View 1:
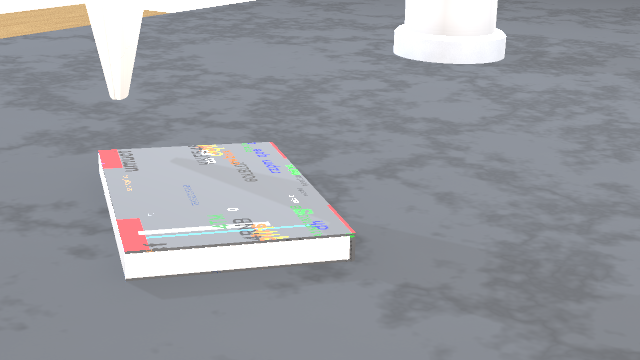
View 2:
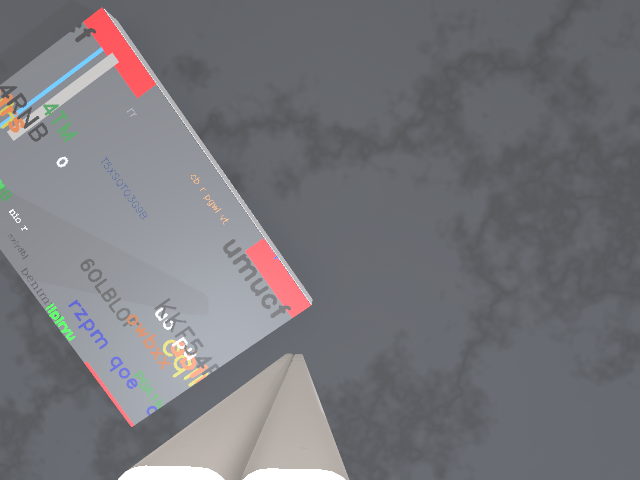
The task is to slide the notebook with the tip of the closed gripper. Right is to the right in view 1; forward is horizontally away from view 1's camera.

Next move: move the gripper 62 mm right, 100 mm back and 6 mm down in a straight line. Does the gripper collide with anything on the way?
No
